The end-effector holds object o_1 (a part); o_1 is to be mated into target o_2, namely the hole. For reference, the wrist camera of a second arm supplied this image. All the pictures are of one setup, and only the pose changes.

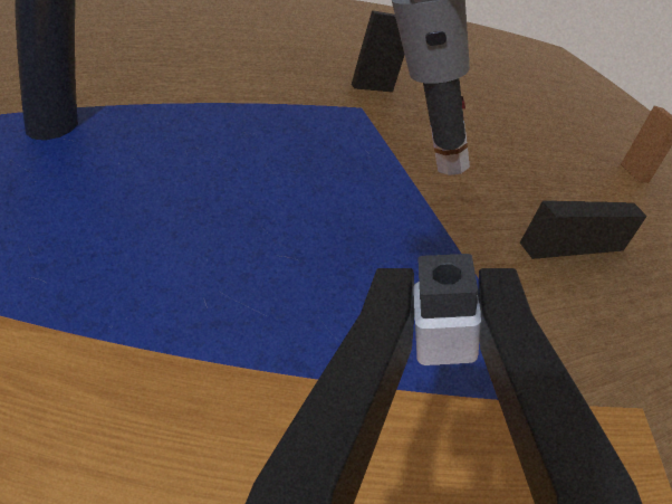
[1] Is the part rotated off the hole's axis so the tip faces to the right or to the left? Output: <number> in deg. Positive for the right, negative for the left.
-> 7

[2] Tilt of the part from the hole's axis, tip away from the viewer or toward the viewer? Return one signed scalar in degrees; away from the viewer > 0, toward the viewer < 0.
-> 1

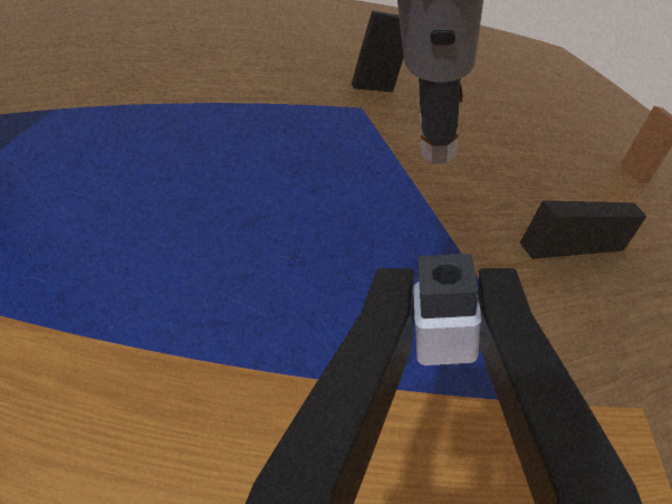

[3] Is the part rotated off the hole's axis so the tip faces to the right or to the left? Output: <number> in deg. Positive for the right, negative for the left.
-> -1

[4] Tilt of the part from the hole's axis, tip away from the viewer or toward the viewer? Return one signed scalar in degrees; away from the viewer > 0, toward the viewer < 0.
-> 16

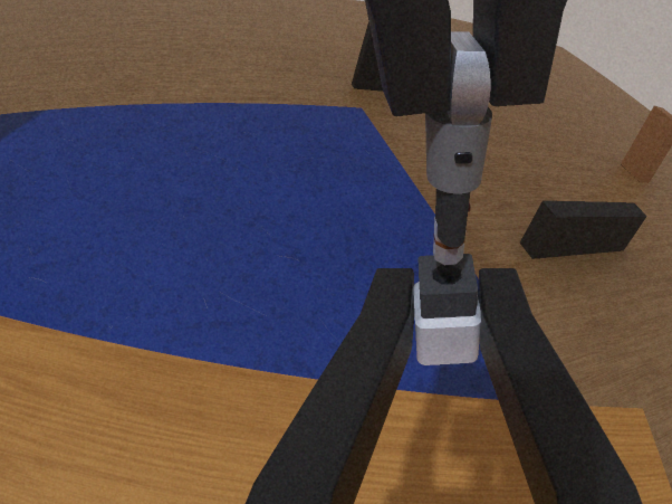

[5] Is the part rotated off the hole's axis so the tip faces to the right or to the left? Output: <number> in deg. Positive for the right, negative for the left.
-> -3

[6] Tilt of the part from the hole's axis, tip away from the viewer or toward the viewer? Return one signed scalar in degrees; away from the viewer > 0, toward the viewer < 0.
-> -1

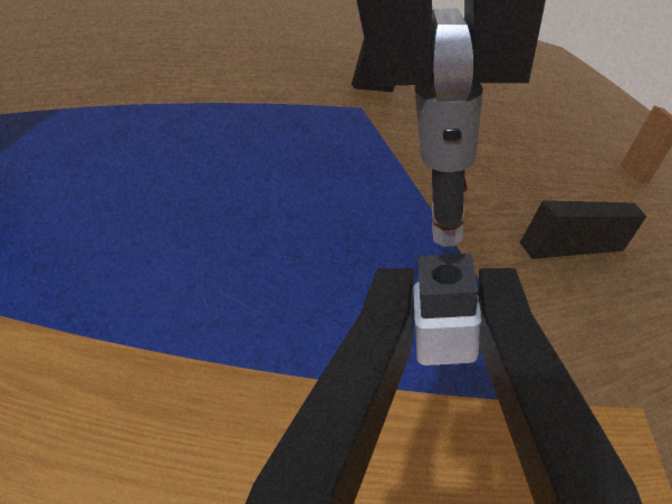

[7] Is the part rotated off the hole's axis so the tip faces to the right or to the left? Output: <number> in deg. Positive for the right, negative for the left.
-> 0

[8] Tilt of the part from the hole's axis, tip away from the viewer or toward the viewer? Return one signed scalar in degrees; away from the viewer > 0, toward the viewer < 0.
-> 0

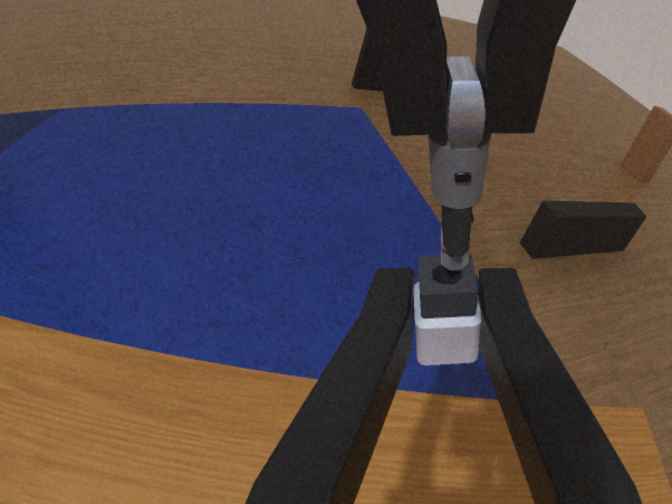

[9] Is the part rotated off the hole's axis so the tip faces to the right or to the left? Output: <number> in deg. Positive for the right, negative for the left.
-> -1

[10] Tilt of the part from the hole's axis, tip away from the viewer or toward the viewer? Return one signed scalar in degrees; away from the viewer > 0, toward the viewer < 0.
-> 2

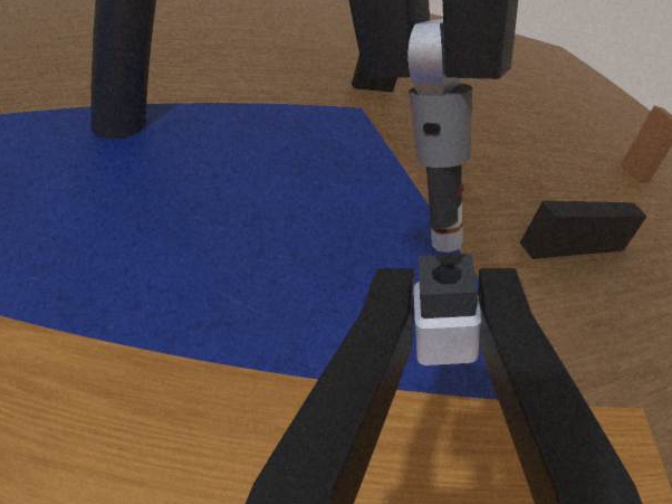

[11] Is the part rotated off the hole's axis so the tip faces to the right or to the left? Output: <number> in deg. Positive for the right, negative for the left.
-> 3

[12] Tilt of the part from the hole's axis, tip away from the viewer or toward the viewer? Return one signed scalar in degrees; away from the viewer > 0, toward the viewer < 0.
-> -11

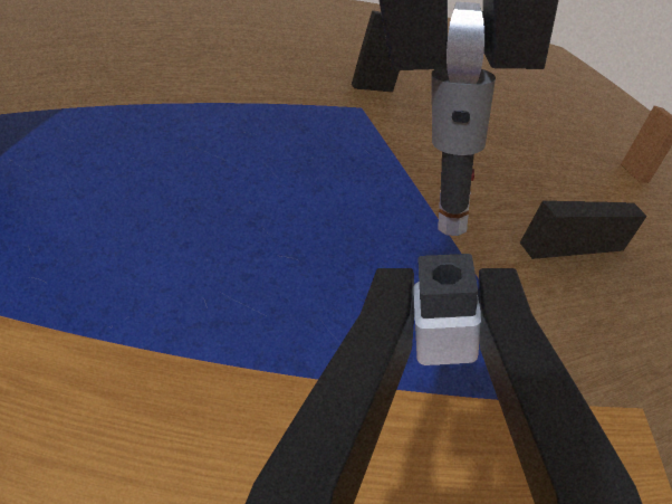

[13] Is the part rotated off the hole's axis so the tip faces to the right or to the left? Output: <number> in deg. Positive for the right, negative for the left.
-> -3

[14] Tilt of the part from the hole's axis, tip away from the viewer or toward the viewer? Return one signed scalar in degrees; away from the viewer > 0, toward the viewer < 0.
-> -5

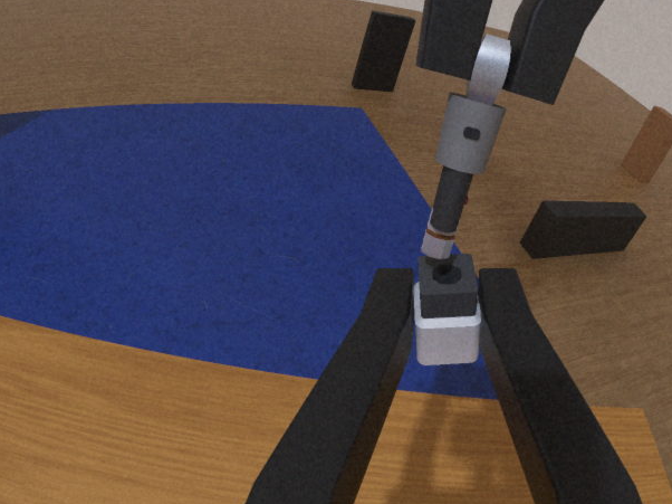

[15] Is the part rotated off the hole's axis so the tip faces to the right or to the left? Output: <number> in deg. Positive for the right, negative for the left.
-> -15

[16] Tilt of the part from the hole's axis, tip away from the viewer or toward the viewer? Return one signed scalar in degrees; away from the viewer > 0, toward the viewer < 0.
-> -19
